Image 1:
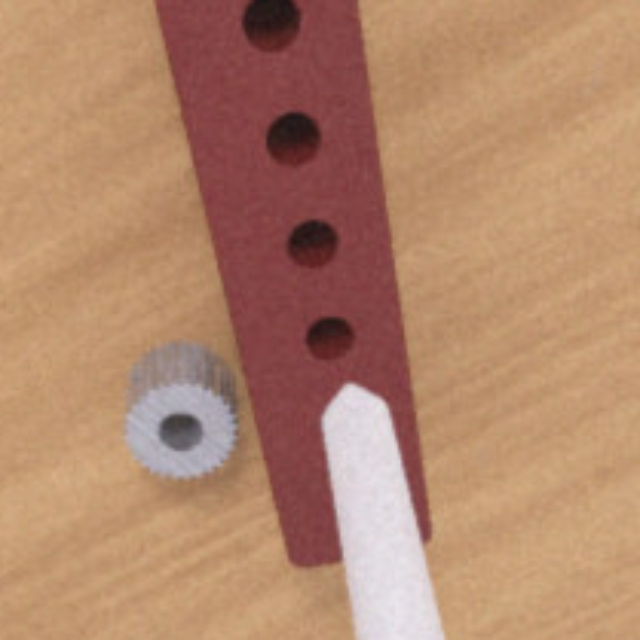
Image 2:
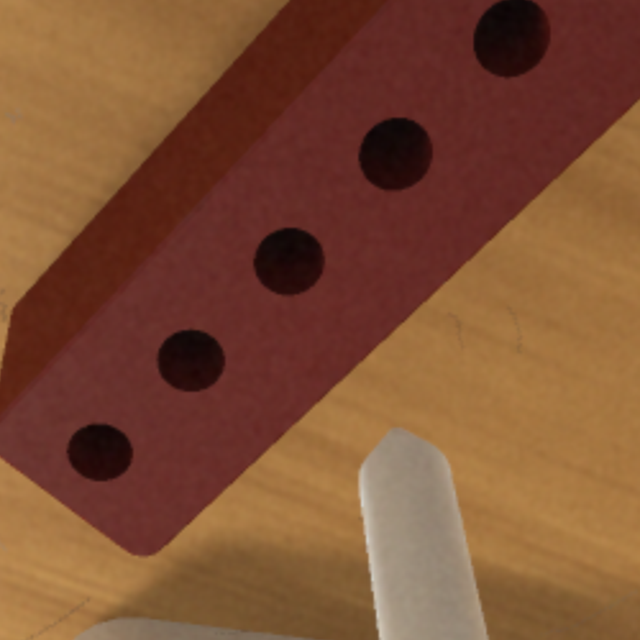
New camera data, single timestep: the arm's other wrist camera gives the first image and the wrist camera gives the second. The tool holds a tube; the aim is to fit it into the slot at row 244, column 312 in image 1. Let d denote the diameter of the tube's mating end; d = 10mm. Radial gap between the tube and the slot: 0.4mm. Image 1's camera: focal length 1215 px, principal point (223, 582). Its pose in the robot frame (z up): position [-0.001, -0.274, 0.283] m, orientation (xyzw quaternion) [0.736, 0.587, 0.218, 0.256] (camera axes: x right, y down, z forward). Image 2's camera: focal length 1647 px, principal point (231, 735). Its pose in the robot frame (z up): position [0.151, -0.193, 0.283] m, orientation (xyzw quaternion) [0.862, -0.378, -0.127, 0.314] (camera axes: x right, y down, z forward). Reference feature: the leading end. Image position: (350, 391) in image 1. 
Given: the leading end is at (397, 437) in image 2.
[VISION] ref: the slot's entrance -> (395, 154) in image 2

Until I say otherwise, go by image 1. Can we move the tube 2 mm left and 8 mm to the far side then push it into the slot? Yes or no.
Yes. It's already straight, so go ahead.
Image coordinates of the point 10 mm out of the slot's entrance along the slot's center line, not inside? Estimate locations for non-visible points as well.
(316, 265)
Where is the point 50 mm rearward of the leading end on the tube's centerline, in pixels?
(391, 594)
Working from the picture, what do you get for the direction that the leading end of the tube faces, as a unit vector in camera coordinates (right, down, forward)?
[-0.02, -0.63, 0.78]
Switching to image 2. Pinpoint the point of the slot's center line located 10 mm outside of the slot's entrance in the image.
(402, 180)
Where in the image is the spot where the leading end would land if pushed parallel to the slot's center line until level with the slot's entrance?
(348, 188)
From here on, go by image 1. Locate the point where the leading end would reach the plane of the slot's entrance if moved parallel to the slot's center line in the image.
(313, 206)
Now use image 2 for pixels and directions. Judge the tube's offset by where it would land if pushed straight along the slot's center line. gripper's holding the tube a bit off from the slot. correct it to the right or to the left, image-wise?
to the right
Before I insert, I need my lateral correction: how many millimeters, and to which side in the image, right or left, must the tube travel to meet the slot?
8 mm, right
